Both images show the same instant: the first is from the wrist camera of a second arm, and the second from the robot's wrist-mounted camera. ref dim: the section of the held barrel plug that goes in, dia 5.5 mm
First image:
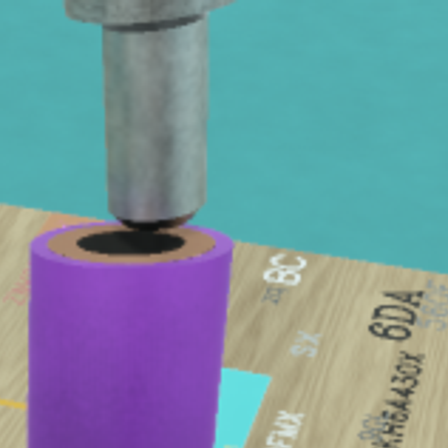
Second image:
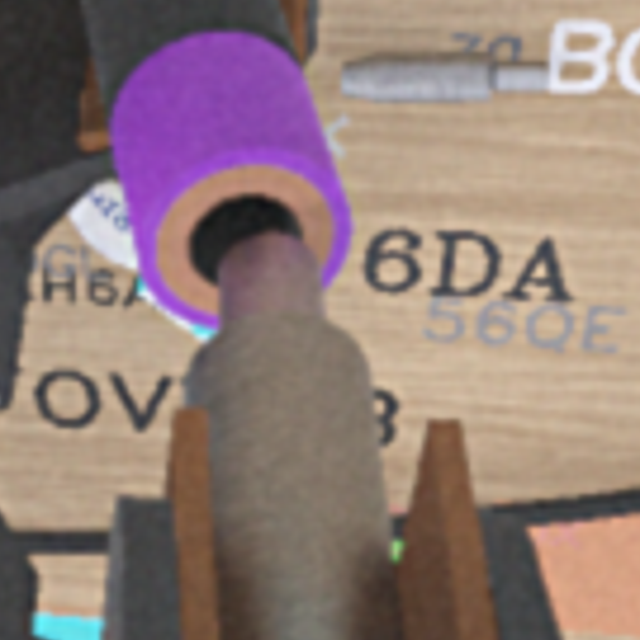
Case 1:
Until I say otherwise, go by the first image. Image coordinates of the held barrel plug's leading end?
[157, 218]
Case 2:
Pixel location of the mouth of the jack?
[130, 243]
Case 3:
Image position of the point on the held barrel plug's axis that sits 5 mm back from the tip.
[155, 124]
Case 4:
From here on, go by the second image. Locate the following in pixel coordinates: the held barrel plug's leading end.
[268, 270]
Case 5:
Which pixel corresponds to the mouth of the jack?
[244, 242]
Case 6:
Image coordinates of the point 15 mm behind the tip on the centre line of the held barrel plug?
[280, 437]
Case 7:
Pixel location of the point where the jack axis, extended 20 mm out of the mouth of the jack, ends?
[310, 482]
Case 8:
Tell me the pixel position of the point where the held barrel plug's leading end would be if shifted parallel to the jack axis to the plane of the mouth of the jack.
[265, 258]
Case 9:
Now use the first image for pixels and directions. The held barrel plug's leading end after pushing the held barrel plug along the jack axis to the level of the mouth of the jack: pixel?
[155, 239]
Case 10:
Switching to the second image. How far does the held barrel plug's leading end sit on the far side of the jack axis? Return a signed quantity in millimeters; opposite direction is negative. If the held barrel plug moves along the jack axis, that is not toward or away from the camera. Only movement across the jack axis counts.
1
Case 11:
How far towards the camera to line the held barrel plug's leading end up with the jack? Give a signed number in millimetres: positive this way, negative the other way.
1
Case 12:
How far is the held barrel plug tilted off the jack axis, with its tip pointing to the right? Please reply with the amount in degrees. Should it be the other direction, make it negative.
6
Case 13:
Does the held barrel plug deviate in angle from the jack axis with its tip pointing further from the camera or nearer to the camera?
Further
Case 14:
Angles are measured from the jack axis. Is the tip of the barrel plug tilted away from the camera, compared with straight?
Yes
